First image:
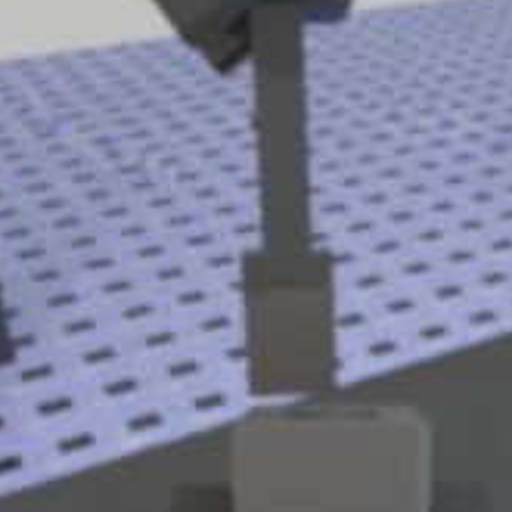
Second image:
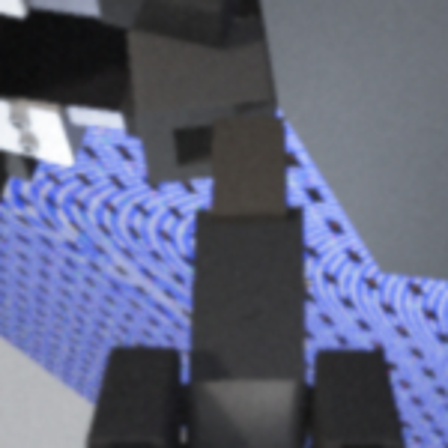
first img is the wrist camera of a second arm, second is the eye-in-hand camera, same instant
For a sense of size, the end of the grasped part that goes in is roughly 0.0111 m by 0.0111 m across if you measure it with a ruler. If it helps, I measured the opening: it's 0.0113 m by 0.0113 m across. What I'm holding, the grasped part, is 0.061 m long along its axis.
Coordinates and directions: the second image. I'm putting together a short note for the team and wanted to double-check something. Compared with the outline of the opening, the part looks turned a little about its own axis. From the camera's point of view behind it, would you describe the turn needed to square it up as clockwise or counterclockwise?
Clockwise
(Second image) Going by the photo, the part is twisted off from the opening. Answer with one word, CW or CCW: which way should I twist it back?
CW
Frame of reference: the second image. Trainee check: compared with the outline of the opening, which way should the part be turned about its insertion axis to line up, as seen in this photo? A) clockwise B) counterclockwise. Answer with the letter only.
A
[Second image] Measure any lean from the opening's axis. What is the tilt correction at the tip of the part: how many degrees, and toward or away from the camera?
2.4° toward the camera
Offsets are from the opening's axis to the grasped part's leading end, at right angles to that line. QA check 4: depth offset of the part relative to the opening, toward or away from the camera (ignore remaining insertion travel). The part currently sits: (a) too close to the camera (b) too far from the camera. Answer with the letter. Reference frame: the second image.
a
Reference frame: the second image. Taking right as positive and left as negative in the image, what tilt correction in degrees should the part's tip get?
-8.0°
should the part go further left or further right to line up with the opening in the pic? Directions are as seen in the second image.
further left
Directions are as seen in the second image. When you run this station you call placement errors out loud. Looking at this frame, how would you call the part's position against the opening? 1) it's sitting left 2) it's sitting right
2
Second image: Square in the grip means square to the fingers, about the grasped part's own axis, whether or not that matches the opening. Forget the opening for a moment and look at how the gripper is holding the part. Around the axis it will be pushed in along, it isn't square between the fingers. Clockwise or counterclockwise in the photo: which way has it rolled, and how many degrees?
counterclockwise, 4.4 degrees
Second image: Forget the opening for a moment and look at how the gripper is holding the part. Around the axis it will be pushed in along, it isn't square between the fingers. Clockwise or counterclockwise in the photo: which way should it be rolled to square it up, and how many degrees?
clockwise, 4.4 degrees
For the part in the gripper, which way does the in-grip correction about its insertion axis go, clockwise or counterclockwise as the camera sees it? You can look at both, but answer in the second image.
clockwise
